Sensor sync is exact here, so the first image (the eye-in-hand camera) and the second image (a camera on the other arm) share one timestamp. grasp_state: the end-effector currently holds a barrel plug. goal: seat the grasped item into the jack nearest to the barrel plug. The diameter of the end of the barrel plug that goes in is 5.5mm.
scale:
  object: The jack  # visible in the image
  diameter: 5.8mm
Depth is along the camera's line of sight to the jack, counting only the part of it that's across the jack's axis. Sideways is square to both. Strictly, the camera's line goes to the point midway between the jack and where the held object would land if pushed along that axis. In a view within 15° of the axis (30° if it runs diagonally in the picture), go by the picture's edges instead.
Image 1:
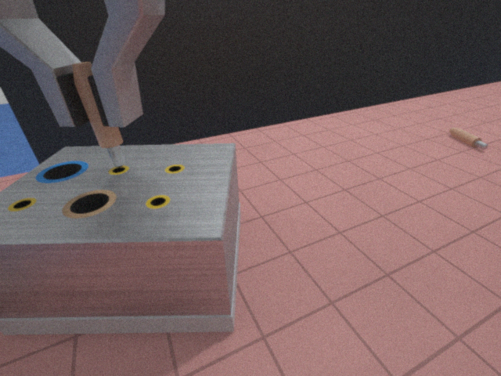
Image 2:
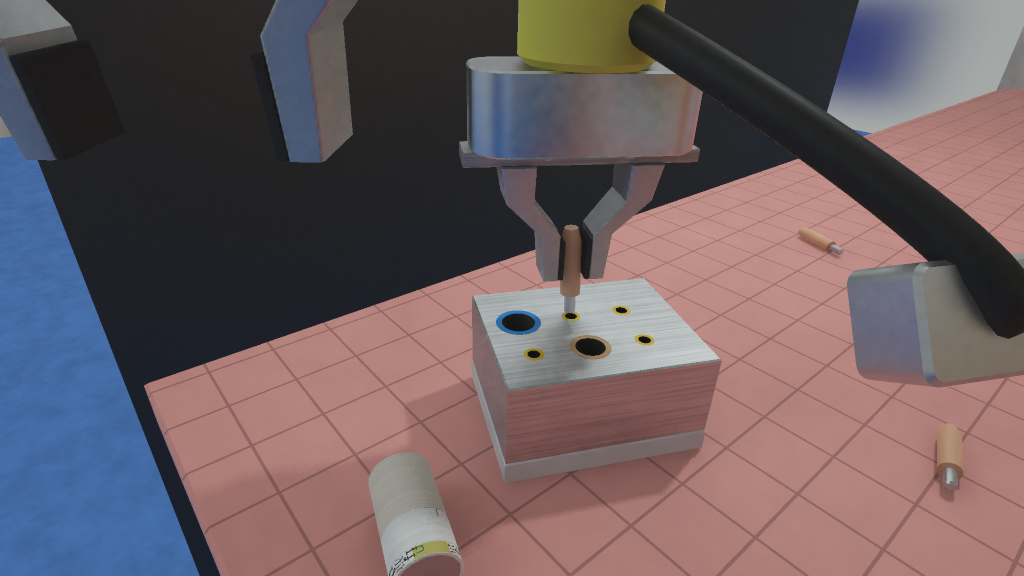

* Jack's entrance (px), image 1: (118, 170)
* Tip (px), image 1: (119, 165)
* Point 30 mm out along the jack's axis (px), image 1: (97, 106)
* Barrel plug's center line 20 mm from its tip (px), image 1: (104, 124)
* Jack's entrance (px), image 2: (570, 316)
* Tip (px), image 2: (569, 311)
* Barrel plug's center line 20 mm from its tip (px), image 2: (570, 275)
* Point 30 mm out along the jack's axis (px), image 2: (575, 261)
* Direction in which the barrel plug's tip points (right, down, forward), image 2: [0.03, 0.87, 0.49]
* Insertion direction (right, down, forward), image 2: [-0.02, 0.87, 0.49]
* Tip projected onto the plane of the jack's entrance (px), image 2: (569, 313)
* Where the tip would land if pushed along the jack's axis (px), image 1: (120, 167)
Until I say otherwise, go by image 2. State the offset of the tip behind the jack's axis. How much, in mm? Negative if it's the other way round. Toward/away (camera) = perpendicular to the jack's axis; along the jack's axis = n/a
2.0
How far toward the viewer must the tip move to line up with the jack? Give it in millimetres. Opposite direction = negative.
2.0
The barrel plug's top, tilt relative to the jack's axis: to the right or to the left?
Left
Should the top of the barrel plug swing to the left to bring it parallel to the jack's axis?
No
